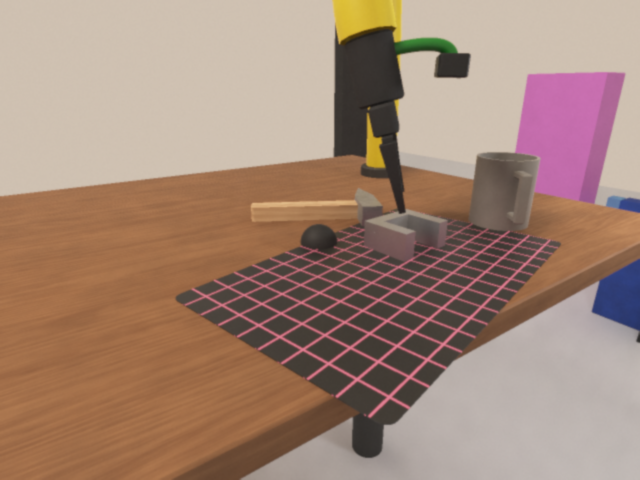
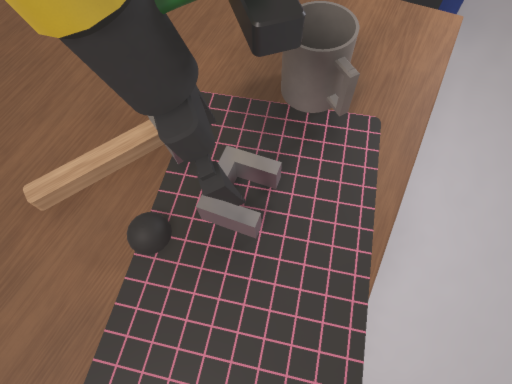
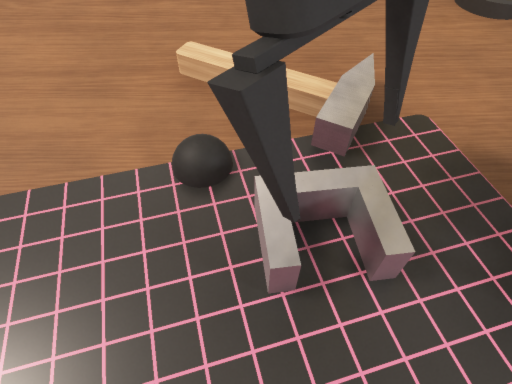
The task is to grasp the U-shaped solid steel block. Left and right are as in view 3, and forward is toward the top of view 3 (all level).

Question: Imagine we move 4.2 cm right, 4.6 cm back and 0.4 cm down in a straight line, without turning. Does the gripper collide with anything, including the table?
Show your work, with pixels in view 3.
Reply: Path of the gripper's tip: [347, 165] to [442, 239]
Height above the table: 5.0 cm to 4.6 cm
Nothing is in the way.
Answer: No
